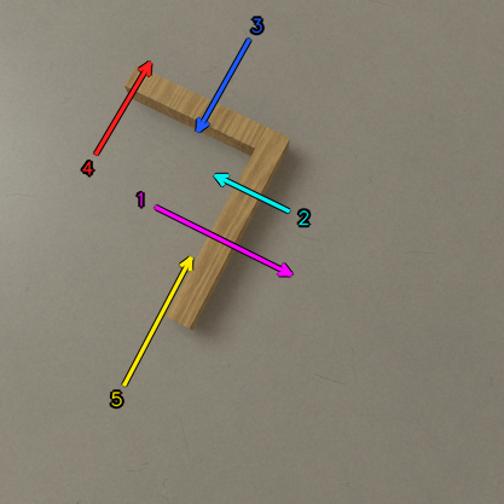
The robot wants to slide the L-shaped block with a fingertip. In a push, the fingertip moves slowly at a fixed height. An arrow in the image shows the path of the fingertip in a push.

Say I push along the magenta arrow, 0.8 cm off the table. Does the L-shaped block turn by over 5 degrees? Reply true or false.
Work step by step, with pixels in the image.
The push goes from (156, 207) to (290, 274).
In the image, it goes mostly right.
The center of mass is at (216, 178).
The push's line passes below the center of mass.
Pushing right, below the center of mass, turns it counterclockwise.
Answer: true
